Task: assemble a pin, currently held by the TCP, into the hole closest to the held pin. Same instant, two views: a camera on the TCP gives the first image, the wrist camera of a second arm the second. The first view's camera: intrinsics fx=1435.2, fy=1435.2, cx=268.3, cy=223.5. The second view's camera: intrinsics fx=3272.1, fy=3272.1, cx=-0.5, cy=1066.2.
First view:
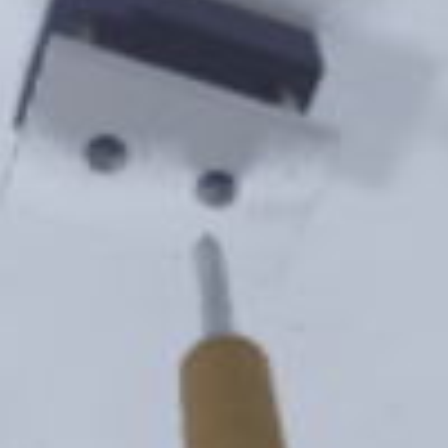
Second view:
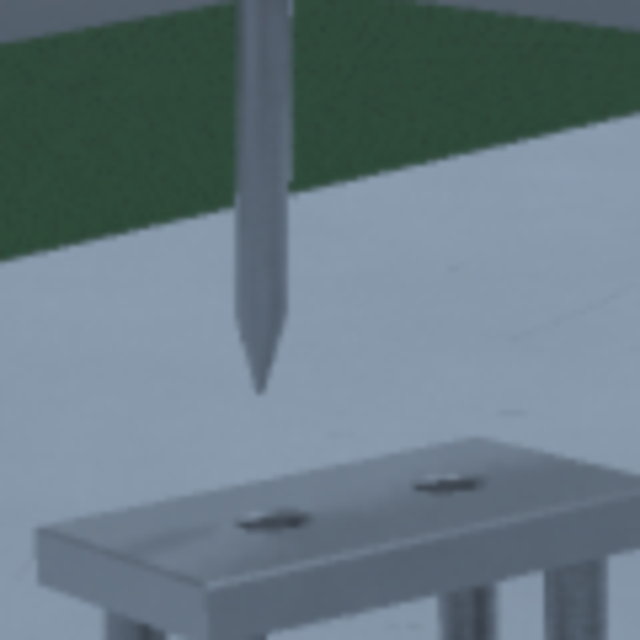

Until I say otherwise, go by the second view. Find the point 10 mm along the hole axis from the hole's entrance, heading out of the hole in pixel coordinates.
(266, 391)

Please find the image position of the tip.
(260, 393)

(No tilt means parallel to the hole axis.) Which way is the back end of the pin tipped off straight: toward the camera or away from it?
The back end is tipped toward the camera.

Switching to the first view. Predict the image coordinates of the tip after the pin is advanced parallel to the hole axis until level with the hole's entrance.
(203, 203)

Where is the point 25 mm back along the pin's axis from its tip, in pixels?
(216, 312)

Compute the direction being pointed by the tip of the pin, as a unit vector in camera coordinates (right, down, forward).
[-0.09, -0.38, 0.92]

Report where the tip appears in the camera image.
(205, 233)

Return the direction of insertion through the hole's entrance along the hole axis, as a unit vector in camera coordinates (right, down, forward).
[-0.07, -0.46, 0.88]

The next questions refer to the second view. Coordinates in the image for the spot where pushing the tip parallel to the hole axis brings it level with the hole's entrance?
(265, 511)

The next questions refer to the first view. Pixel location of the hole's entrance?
(217, 189)

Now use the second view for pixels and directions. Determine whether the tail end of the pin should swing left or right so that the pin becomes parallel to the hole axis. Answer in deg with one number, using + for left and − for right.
3.3

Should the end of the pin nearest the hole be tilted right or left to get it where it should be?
right

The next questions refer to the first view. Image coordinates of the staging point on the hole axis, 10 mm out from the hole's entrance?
(220, 221)

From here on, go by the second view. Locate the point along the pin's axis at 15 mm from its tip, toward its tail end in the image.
(262, 197)

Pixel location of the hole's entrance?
(272, 520)

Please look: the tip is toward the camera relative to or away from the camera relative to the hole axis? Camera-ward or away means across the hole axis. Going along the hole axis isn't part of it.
away

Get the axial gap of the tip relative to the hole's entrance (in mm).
9

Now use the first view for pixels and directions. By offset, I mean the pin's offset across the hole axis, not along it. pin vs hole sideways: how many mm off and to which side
2 mm, left
